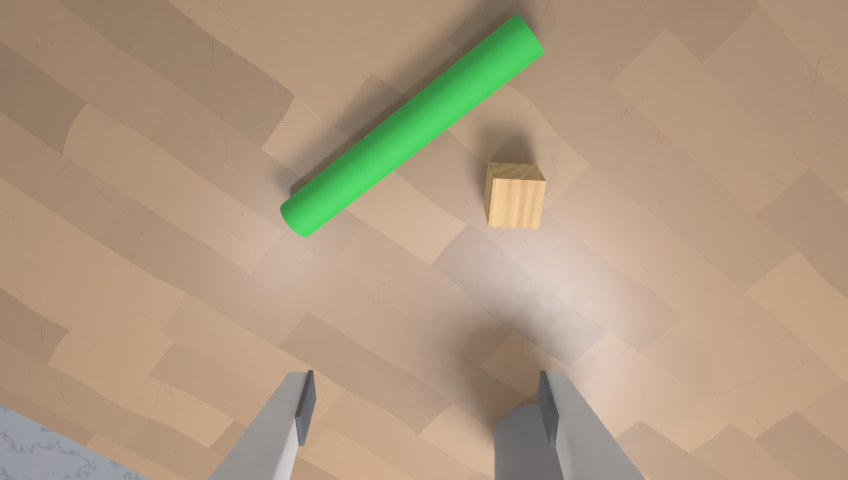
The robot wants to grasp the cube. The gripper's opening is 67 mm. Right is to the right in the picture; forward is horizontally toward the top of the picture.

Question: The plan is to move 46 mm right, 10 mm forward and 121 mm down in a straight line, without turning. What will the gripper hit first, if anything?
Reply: Nothing
